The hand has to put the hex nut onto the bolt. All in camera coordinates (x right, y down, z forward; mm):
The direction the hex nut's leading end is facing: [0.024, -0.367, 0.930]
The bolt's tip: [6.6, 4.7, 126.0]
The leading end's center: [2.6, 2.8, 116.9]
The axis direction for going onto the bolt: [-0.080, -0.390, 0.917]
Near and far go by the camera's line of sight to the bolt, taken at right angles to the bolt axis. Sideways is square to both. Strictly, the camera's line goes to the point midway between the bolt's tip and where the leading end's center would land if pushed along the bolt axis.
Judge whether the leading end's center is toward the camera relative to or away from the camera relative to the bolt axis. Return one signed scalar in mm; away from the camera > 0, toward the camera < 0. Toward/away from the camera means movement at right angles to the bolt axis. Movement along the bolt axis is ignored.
-6
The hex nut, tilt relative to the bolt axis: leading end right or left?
right
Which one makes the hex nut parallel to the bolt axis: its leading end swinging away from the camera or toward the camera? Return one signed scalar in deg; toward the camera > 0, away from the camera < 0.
3.0
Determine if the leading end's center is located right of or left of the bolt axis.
left
